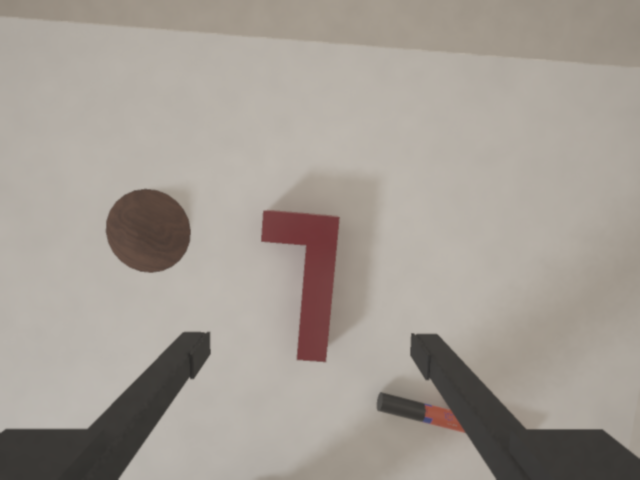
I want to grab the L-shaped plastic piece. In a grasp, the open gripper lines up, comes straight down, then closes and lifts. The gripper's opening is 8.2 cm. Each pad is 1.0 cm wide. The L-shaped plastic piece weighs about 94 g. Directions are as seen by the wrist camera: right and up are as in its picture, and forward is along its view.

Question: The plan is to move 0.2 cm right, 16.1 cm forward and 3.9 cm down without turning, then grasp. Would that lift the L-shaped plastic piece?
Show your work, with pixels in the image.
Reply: Open fingertips: (271, 332) and (365, 333)
Their height above the table: 0.8 cm
Way in: clear.
The fingers overlap it by 1.9 cm from their tips.
Width at the pads: 2.4 cm
Once gripped, the pads press on it head-on.
Weight: about 94 g
Center of mass: (310, 272), 5.5 cm horizontally from the middle of where it's gripped
The pads can hold that.
Answer: Yes

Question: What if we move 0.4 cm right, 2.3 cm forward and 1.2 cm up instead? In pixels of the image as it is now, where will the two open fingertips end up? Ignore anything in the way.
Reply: (233, 302) and (405, 304)

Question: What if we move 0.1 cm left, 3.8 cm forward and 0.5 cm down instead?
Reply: (231, 331) and (389, 332)
